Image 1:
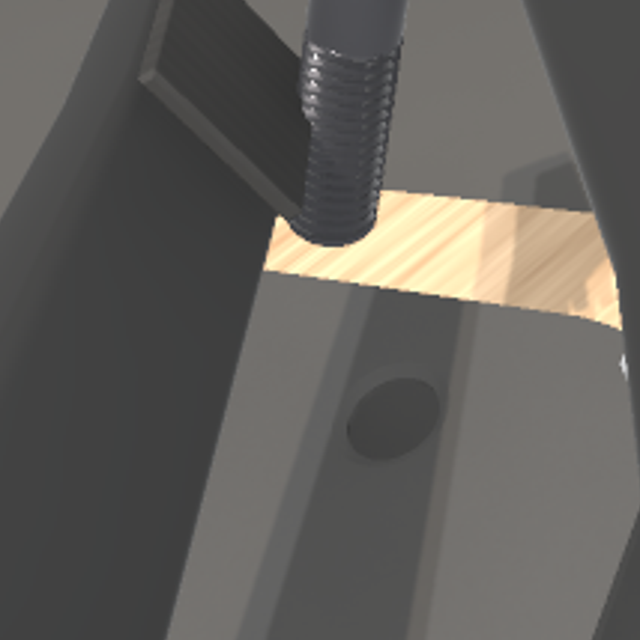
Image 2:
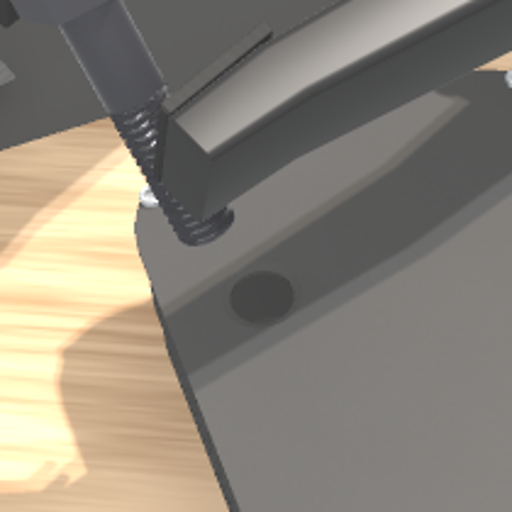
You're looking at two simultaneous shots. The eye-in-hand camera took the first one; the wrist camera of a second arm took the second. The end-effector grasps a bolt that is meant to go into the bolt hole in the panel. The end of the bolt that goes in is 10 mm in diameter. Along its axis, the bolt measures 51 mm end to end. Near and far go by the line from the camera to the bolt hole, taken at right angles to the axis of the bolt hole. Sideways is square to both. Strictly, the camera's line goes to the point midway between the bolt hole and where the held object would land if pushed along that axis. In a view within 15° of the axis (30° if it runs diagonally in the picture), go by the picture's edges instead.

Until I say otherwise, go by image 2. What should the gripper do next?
Tilt the bolt's tail end 14° to the right and 20° toward the viewer, pivoting on its bottom. Move the bolt 6.2 mm to the right and 3.3 mm away from the viewer. Then slide it straight in.
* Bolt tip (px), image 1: (330, 217)
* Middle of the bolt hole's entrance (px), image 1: (390, 412)
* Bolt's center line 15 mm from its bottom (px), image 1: (344, 108)
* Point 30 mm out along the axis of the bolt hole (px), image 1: (297, 224)
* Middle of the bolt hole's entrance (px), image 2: (261, 293)
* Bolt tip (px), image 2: (207, 227)
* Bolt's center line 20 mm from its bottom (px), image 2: (149, 121)
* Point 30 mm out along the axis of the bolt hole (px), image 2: (238, 177)
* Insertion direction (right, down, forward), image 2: [0.02, 0.43, 0.90]
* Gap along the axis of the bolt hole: 23.8 mm
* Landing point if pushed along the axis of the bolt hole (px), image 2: (228, 316)
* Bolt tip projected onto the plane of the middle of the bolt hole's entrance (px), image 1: (399, 361)
